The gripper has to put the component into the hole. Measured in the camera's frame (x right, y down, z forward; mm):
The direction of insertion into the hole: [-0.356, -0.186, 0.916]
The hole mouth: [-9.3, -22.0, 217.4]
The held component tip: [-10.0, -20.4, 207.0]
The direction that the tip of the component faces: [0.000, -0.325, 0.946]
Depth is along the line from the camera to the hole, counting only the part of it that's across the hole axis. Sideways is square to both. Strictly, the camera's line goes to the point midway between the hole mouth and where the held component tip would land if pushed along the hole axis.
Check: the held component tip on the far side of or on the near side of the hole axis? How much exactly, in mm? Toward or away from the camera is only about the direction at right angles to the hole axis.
near side, 4.4 mm
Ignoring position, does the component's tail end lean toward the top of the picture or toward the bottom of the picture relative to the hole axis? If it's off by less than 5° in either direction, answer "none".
down
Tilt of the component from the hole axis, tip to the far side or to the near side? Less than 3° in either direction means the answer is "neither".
far side
